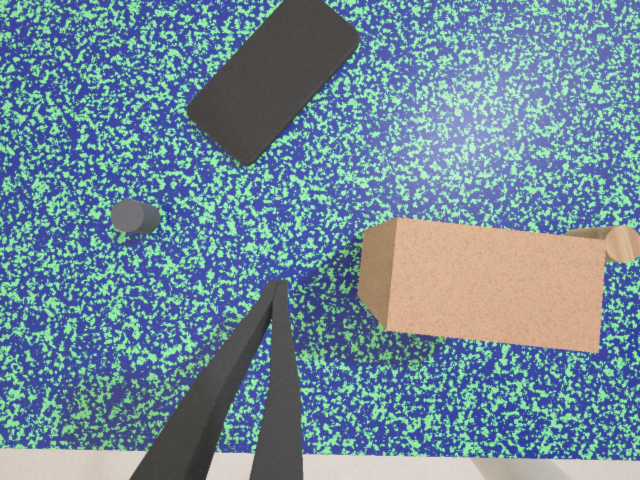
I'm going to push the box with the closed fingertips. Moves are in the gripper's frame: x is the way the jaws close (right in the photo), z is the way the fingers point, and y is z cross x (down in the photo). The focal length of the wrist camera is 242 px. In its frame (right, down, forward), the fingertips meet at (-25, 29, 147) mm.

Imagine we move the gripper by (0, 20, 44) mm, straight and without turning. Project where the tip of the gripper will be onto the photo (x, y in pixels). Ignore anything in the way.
(288, 277)

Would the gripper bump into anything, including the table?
No
